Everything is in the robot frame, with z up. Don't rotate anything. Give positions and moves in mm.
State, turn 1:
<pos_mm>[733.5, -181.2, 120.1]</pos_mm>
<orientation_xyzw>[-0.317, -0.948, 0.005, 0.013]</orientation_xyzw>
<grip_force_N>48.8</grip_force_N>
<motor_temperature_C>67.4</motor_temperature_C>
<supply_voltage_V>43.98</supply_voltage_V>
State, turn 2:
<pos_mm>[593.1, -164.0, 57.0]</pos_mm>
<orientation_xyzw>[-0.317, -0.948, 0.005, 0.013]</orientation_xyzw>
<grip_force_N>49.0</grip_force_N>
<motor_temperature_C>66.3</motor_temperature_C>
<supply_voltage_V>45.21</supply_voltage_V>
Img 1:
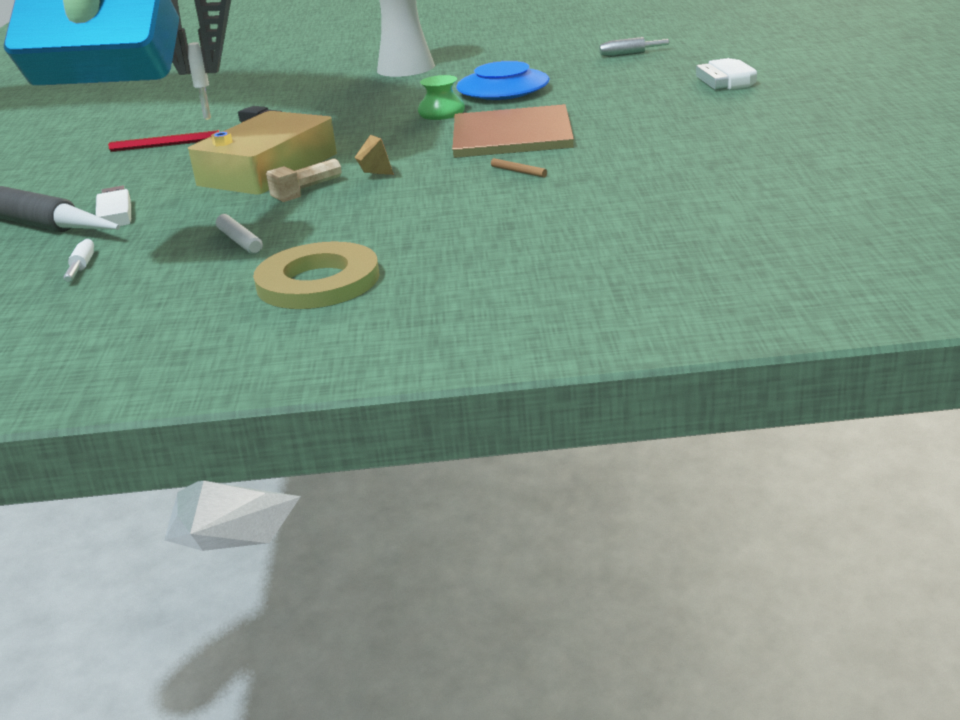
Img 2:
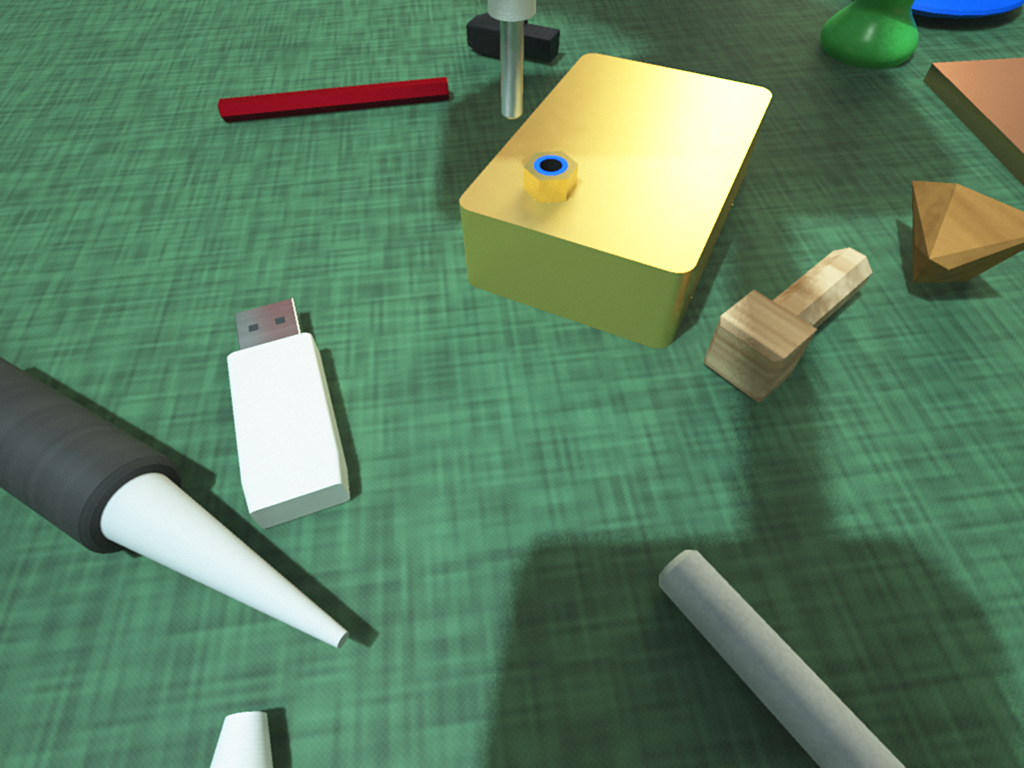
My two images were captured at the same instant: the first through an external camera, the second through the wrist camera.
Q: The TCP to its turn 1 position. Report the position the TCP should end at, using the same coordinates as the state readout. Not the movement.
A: [733.5, -181.2, 120.1]
